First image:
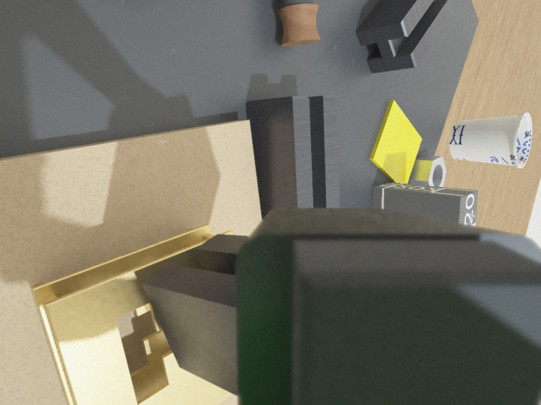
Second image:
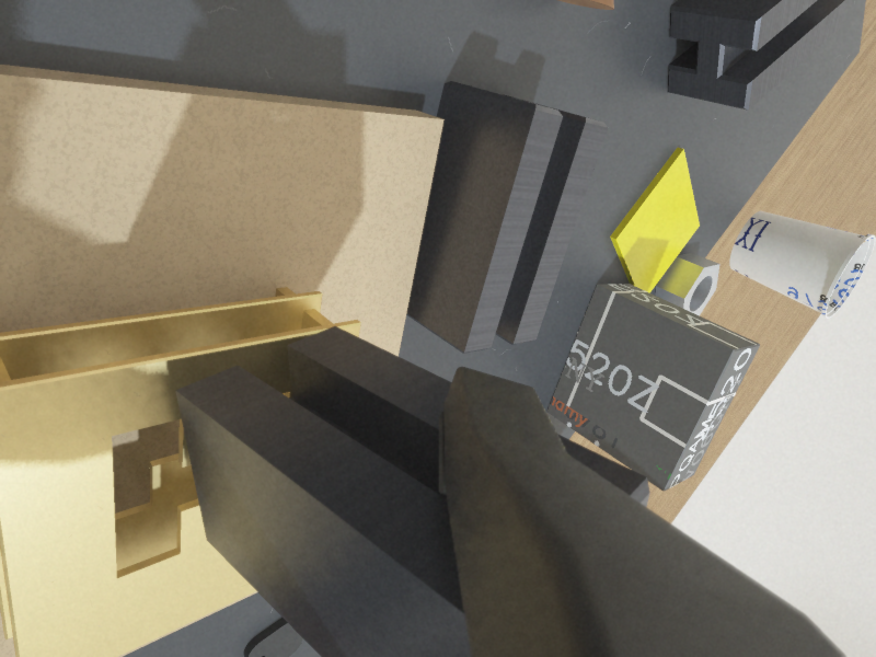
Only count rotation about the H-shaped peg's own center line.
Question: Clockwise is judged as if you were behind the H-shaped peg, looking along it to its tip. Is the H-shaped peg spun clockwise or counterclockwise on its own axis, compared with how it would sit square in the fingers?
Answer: counterclockwise

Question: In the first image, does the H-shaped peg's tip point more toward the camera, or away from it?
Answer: away

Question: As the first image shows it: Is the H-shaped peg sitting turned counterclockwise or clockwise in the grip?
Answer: counterclockwise

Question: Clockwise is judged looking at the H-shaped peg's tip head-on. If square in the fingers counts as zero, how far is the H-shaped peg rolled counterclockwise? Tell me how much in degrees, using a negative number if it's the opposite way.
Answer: -17

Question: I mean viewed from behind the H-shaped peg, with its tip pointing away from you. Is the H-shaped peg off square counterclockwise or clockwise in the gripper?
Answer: counterclockwise
